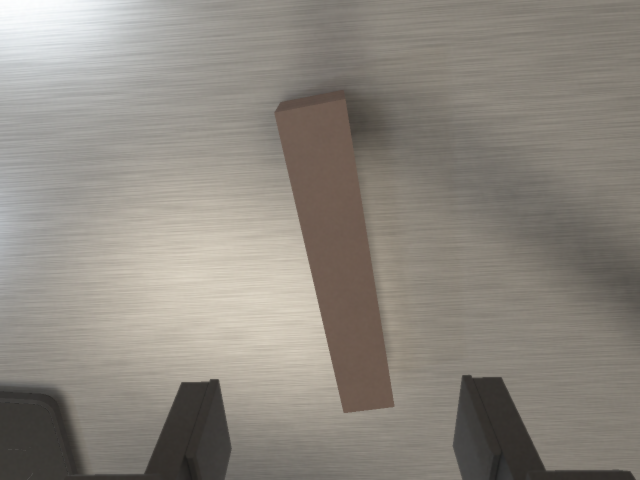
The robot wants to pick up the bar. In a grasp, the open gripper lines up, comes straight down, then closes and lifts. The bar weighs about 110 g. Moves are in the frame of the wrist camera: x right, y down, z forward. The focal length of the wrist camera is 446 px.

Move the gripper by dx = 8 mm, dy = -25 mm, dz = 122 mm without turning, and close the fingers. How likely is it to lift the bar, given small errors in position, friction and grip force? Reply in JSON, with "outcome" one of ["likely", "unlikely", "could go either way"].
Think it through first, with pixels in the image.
Open fingertips: (292, 271) and (397, 268)
Their height above the table: 13 mm
Way in: clear.
The fingers overlap it by 13 mm from their tips.
Width at the pads: 31 mm
Once gripped, the pads press on it head-on.
Weight: about 110 g
Center of mass: (343, 270), 1 mm horizontally from the middle of where it's gripped
The pads can hold that.
Answer: {"outcome": "likely"}
